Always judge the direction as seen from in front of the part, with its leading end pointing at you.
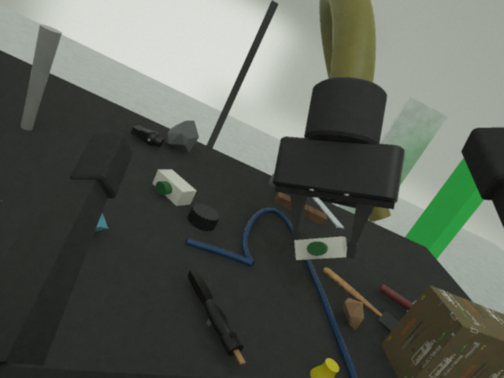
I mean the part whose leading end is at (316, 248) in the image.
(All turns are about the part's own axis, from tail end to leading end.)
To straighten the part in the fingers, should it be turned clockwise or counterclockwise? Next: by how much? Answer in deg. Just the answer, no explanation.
16° clockwise
